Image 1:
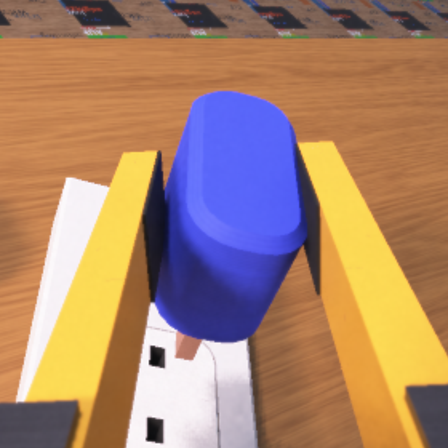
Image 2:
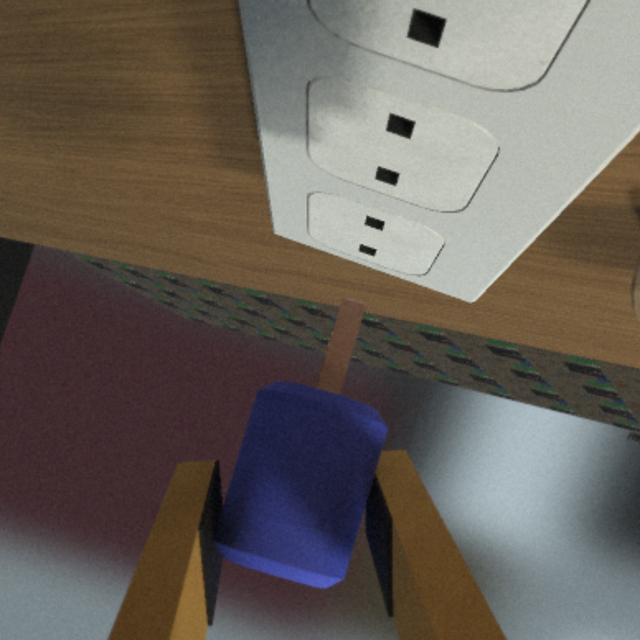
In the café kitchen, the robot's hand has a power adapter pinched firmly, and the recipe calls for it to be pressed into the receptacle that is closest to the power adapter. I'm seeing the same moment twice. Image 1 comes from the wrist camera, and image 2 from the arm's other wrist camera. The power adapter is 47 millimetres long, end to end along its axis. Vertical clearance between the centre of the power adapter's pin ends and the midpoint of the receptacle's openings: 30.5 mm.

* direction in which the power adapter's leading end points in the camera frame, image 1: [-0.27, 0.72, 0.63]

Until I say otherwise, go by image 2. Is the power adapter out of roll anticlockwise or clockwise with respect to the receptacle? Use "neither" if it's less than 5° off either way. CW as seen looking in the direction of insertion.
neither

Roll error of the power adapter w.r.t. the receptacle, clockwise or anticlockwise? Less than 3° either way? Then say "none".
none
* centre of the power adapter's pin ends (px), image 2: x=347, y=319

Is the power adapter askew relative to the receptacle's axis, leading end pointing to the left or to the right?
left

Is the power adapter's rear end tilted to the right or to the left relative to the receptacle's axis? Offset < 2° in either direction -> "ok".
right
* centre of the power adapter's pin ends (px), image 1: x=185, y=308
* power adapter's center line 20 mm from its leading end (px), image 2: x=316, y=424

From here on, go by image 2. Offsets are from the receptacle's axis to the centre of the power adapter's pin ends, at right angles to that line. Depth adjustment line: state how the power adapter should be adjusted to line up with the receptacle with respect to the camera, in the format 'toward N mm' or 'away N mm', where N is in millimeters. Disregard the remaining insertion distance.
toward 1 mm

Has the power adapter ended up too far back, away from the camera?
Yes
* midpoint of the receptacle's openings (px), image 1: x=156, y=391
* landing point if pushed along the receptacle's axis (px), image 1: x=146, y=387
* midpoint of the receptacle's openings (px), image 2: x=393, y=153
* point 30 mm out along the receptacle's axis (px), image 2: x=335, y=311

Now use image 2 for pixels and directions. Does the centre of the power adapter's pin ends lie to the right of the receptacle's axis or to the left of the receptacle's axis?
right
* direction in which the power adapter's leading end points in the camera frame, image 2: [0.28, -0.96, 0.02]

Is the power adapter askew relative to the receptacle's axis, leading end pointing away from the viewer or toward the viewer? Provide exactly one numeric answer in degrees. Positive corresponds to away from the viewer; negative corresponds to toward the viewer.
+3.7

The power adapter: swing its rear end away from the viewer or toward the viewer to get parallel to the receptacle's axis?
away
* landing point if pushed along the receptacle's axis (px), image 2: x=405, y=159
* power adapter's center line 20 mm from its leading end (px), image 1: x=209, y=250
